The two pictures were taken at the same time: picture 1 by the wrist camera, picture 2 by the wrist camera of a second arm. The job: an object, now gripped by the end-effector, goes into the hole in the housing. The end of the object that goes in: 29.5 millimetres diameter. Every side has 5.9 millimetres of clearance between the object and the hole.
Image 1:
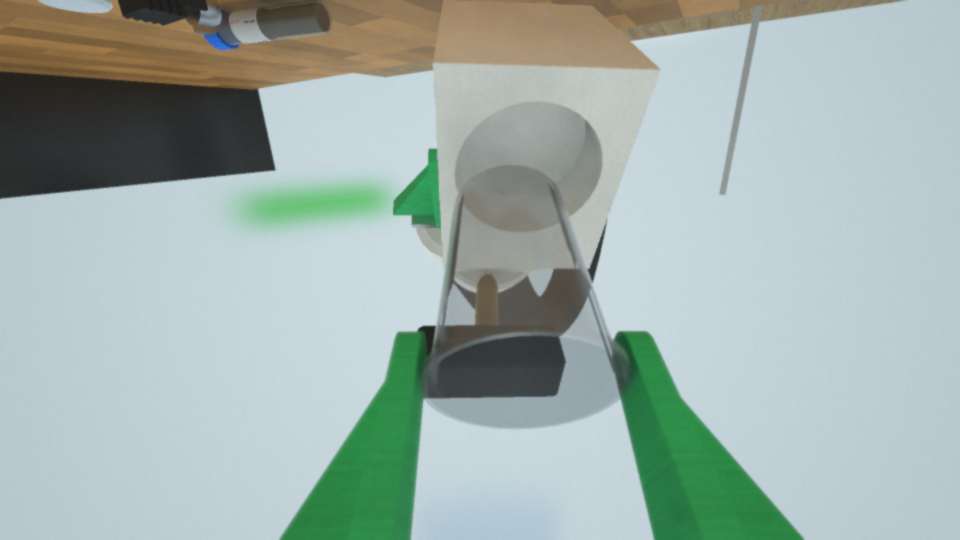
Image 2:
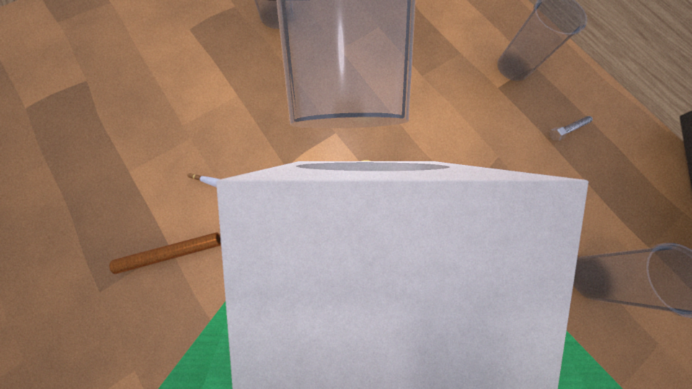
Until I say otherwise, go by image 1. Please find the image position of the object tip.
(508,213)

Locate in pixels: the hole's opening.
(528,176)

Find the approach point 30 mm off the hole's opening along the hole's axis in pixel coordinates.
(544,248)

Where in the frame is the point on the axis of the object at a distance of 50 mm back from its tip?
(523,389)

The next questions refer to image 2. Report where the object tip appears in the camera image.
(349,123)

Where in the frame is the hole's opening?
(370,165)

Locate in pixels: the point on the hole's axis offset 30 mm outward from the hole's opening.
(372,49)

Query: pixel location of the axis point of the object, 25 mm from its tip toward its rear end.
(346,15)

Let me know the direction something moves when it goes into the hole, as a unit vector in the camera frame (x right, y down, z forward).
[0.00, 0.99, 0.16]

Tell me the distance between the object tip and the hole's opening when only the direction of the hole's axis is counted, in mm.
11 mm

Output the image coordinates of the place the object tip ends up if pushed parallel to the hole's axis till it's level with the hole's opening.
(349,166)

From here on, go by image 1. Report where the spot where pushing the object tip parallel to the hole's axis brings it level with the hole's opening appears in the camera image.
(505,190)

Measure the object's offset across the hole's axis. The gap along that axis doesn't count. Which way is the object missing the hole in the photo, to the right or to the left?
It's missing it to the left.

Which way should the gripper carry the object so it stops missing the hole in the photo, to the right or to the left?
It should carry it to the right.

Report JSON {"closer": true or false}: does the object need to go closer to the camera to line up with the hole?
{"closer": true}
